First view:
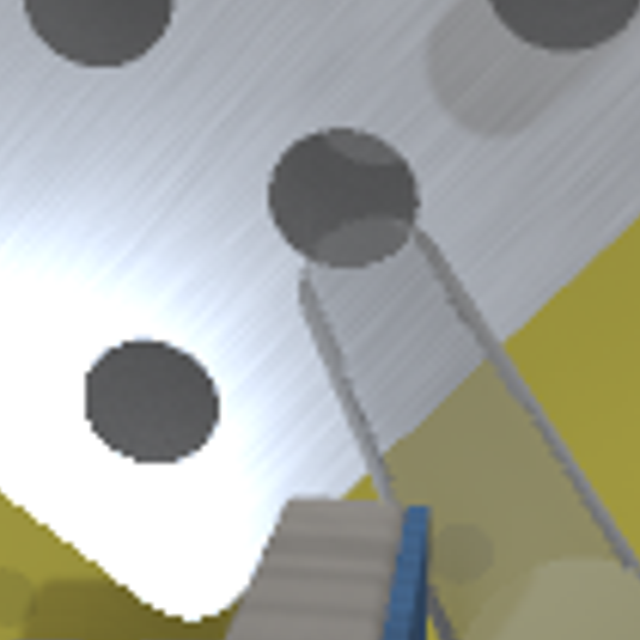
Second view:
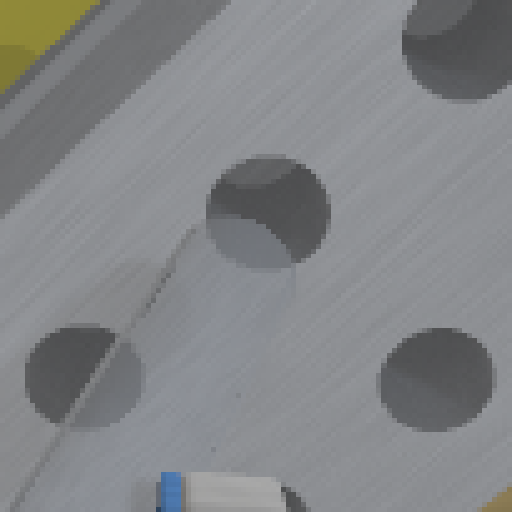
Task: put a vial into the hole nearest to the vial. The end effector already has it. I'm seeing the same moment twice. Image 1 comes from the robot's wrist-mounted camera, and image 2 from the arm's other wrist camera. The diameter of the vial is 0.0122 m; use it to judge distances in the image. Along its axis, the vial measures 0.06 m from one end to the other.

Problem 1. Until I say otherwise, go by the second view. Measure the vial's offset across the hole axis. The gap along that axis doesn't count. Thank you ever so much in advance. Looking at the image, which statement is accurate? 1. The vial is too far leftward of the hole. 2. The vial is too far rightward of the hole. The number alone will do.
1
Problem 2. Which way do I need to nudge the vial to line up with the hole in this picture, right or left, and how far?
Right, 4.1 mm
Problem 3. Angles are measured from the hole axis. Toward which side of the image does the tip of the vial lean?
Right
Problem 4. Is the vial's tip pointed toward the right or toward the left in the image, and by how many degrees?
Toward the right, 17°
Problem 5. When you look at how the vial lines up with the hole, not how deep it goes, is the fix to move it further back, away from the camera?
Yes
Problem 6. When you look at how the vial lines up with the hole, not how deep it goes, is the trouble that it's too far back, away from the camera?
No
